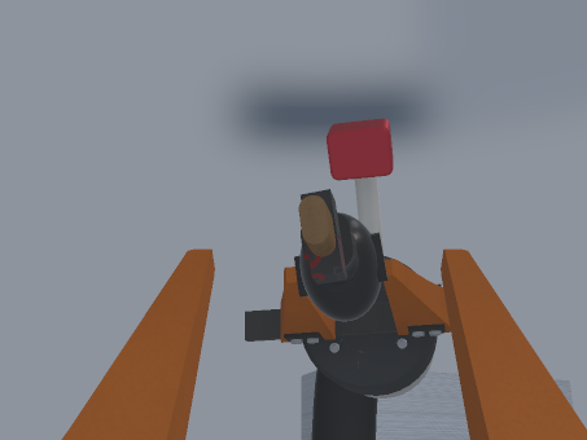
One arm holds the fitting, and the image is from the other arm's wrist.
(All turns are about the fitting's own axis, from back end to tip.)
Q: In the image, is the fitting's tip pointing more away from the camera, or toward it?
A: toward
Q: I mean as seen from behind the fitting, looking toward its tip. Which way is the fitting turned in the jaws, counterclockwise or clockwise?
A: clockwise
